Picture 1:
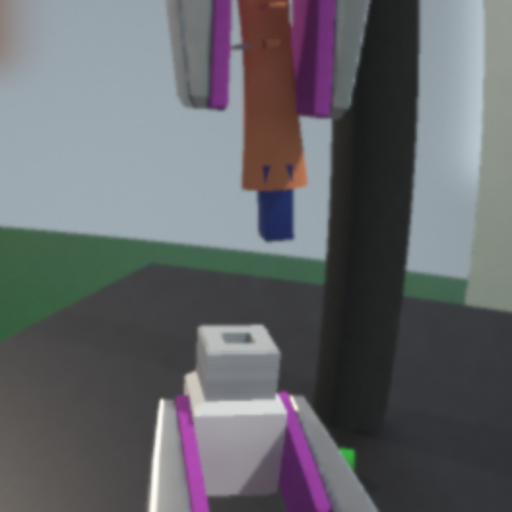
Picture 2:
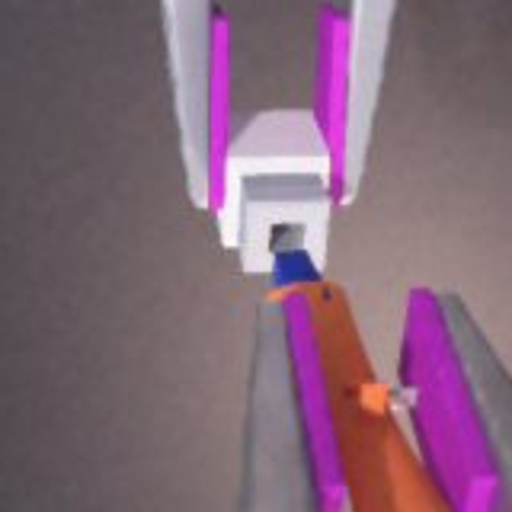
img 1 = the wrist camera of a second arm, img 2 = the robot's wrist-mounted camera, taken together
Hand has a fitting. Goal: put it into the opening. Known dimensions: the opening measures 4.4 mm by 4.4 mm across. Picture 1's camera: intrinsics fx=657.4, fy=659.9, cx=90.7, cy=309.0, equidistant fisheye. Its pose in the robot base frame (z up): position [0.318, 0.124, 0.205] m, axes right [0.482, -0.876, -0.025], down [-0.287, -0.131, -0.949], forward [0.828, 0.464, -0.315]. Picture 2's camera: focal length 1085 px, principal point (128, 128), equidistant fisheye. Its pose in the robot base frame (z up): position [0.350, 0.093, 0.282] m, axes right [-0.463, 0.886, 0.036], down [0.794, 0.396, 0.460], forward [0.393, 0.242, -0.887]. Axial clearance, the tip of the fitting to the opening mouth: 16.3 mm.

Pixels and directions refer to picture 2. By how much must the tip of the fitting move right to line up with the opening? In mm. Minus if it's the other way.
+1
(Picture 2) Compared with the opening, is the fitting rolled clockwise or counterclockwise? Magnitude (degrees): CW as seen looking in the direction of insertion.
Can't tell exactly from this view: probably between 24.0° clockwise and 5.0° counterclockwise. A closer look or another angle would help.
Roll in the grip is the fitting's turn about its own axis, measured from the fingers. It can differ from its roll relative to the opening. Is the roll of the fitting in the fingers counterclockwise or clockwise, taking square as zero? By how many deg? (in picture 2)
Unclear from this view: probably between 25.0° clockwise and 4.0° counterclockwise. A closer look or another angle would help.
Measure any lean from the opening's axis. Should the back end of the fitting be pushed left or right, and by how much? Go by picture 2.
Left, 5.0°
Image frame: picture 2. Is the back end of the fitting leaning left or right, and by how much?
Right, 5.0°
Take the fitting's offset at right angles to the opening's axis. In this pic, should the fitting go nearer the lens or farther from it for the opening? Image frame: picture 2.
Farther
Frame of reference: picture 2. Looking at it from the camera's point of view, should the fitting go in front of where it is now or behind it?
behind
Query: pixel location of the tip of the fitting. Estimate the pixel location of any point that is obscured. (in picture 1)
(276, 237)
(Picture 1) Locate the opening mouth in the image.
(237, 337)
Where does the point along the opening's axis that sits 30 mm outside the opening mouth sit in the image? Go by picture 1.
(246, 124)
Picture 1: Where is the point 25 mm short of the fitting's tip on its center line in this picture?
(266, 36)
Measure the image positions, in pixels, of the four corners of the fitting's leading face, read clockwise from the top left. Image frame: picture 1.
(257, 234), (286, 232), (294, 240), (265, 242)
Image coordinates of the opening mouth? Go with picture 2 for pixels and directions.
(287, 238)
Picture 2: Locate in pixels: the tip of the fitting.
(289, 265)
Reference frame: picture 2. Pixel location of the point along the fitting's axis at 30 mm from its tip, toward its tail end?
(372, 449)
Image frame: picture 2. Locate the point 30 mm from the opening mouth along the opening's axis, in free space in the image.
(332, 397)
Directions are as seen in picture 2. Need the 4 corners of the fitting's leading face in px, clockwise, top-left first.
(272, 251), (308, 248), (305, 278), (271, 282)
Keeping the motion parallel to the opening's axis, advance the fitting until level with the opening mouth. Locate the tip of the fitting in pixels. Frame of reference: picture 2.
(268, 190)
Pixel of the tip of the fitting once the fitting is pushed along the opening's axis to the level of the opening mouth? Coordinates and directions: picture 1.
(267, 356)
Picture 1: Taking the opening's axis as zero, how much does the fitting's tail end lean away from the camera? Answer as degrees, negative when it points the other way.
-2.7
